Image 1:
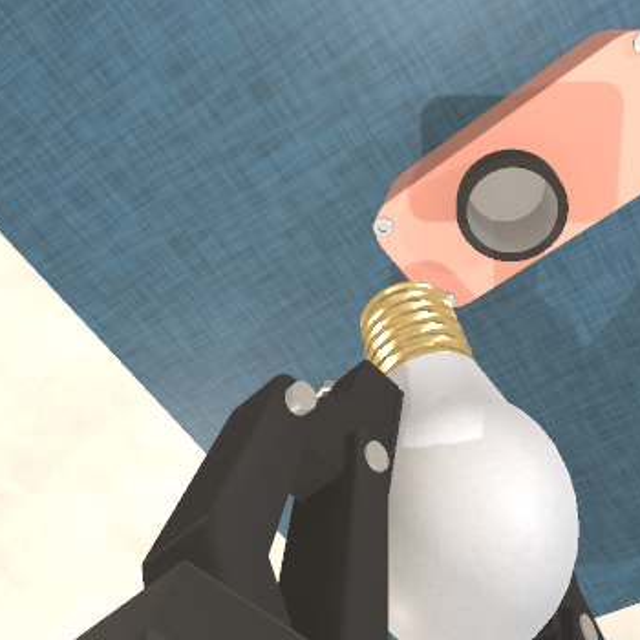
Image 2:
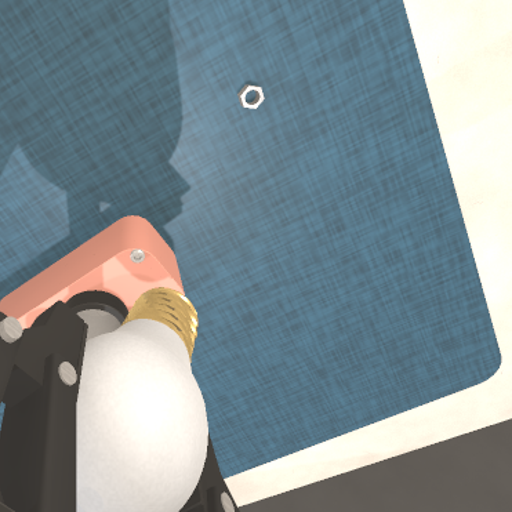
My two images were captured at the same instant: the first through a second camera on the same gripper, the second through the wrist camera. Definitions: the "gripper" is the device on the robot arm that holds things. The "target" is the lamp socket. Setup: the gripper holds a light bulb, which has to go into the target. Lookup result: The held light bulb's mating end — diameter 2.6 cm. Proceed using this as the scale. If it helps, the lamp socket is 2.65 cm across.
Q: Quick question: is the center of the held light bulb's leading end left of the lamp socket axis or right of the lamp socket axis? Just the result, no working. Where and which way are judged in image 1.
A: Left
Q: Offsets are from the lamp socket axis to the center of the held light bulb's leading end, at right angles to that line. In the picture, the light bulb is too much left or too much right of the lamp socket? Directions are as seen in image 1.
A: Too much left
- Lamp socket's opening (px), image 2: (93, 333)
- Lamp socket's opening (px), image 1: (512, 211)
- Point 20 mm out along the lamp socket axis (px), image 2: (90, 369)
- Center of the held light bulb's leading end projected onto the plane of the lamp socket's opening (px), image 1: (412, 283)
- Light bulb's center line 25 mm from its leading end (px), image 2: (149, 355)
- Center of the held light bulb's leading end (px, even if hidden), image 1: (405, 315)
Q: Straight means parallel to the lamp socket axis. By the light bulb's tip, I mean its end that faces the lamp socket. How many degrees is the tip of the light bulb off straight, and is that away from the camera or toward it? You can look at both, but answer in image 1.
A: 12°, toward the camera
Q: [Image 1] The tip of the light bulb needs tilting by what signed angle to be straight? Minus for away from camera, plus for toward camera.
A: -12°
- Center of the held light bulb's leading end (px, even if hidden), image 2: (165, 317)
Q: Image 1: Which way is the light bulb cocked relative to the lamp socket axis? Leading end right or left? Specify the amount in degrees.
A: Left, 19 degrees
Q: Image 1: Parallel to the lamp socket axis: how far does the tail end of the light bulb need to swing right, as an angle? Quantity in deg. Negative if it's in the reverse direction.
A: -19
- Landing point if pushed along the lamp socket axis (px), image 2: (160, 288)
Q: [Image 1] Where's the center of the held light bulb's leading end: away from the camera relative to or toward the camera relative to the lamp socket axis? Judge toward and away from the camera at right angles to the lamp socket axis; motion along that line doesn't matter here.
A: Away
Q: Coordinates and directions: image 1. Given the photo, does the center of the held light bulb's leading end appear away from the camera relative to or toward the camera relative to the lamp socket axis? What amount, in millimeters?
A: Away, 25.2 mm
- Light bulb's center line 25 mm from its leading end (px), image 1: (427, 389)
